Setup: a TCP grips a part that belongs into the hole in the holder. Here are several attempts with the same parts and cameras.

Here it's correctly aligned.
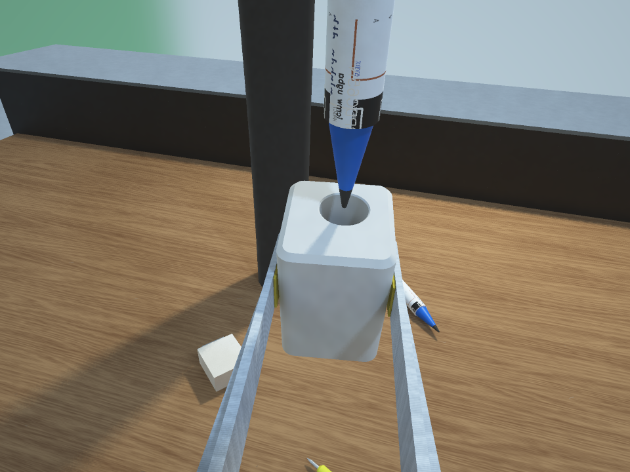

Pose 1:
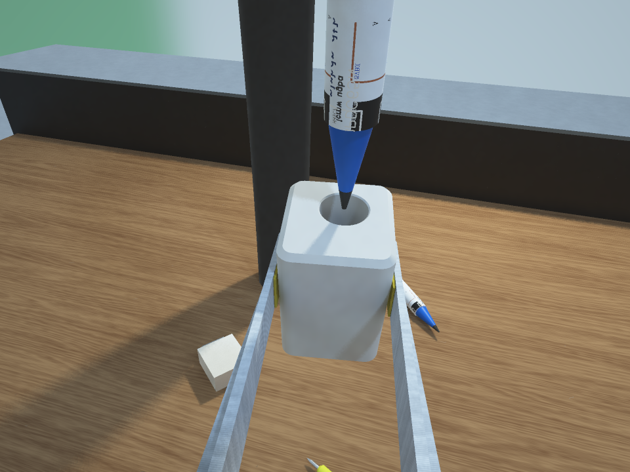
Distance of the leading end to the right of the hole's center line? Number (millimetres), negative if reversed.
0.0

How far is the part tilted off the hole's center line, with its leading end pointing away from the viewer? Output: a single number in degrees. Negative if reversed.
0.0
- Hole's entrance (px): (344, 208)
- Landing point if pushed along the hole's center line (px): (344, 208)
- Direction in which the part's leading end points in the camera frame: [-0.02, 0.73, 0.68]
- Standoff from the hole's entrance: 0.2 mm

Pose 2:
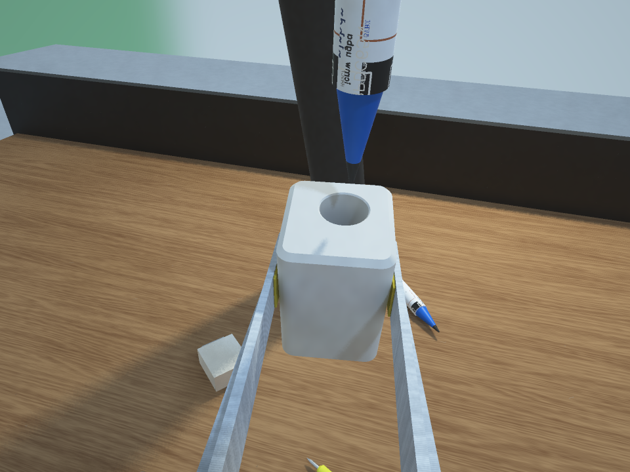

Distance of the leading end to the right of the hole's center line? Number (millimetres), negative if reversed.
+1.7

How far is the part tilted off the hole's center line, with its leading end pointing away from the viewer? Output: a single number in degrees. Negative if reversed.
0.0
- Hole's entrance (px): (344, 208)
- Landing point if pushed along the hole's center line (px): (349, 203)
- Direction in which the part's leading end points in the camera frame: [-0.02, 0.73, 0.68]
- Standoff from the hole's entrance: 9.6 mm
